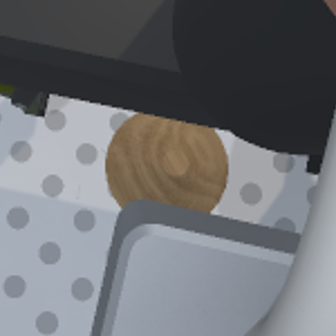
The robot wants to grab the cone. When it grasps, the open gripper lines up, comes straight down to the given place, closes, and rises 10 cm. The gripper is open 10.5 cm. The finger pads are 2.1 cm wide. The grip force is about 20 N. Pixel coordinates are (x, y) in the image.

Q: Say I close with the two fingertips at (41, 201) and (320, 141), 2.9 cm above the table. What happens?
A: The fingers miss it, and close on air.
